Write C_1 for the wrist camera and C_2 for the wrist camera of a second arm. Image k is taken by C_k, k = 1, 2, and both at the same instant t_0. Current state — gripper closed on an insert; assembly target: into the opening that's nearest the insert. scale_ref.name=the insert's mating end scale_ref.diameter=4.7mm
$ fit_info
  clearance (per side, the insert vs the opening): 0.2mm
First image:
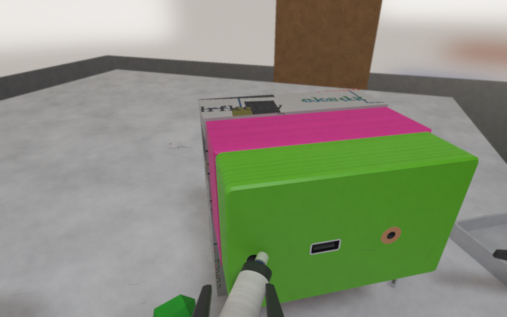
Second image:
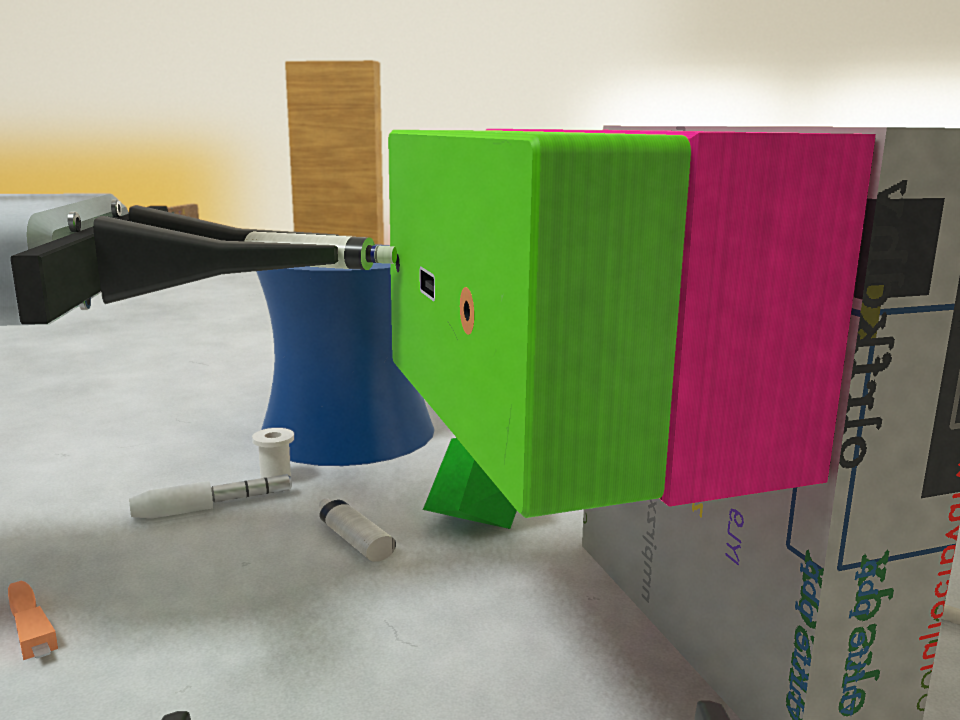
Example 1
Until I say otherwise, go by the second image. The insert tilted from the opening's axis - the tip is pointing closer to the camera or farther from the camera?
Closer

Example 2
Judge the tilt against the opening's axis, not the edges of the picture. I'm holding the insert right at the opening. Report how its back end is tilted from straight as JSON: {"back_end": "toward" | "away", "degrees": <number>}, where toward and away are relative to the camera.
{"back_end": "away", "degrees": 31}

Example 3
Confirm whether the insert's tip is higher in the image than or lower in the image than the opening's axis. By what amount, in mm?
Higher, 2 mm

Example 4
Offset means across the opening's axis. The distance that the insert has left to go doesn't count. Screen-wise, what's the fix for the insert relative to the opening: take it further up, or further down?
Take it further down on the screen.

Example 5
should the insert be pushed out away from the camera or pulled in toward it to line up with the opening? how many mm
pushed out away from the camera, 4 mm
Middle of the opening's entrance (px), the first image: [252, 259]
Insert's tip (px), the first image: [263, 256]
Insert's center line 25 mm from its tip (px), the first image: [241, 310]
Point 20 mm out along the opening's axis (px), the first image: [266, 302]
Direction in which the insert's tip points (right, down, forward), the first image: [0.32, -0.43, 0.84]
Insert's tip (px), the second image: [394, 255]
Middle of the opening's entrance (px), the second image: [397, 263]
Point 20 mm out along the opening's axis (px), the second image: [324, 266]
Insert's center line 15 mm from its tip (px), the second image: [342, 252]
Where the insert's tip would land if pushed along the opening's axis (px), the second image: [400, 255]
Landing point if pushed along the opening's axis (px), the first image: [262, 252]

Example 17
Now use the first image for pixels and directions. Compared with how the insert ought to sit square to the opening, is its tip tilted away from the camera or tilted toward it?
Away from the camera

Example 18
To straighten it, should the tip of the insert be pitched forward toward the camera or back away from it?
The tip should be pitched forward toward the camera.
